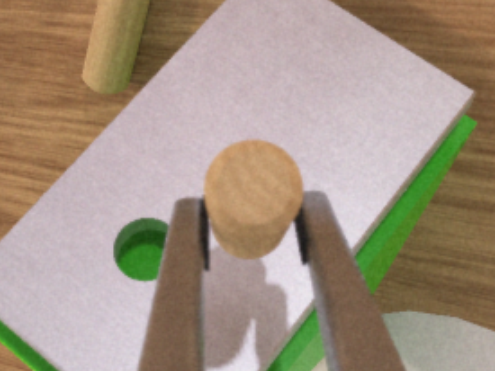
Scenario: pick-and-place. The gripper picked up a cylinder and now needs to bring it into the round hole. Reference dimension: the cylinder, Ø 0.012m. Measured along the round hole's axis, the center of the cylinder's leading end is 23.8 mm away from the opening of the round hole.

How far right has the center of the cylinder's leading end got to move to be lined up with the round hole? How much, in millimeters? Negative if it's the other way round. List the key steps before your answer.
Tip at (248, 221), round hole at (146, 249)
Gap along the axis ≈ 23.8 mm
Pushed straight in, it lands at (249, 269)
Its miss has a component of 98.6 px right
Scale that way ≈ 5.52 px/mm
Offset = 98.6 / 5.52 = 17.9 mm
=> -17.9

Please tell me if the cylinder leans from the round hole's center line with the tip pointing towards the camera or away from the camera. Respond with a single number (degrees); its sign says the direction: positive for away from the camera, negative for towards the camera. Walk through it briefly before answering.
Tip at (248, 221)
30 mm back along its center line: (252, 198)
If it were straight, that would be at (247, 140)
The difference has a component of 54.5 px towards the camera
At about 7.03 px/mm, that's 54.5 / 7.03 = 7.8 mm
Its rear end leans asin(7.8 / 30) = 15° that way, so its tip points away from the camera
=> 15

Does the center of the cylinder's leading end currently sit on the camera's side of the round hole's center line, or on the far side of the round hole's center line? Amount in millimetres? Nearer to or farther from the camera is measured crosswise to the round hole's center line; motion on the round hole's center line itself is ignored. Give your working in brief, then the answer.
Tip at (248, 221), round hole at (146, 249)
Gap along the axis ≈ 23.8 mm
Pushed straight in, it lands at (249, 269)
Its miss has a component of 36.5 px towards the camera
Scale that way ≈ 5.28 px/mm
Offset = 36.5 / 5.28 = 6.9 mm
=> 6.9 mm to the camera's side
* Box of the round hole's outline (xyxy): [113, 217, 179, 281]
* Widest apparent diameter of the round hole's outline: 67 px
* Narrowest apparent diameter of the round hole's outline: 63 px
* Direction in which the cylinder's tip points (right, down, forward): [0.02, 0.21, 0.98]
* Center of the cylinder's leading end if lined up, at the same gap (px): (132, 199)
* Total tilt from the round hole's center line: 15°
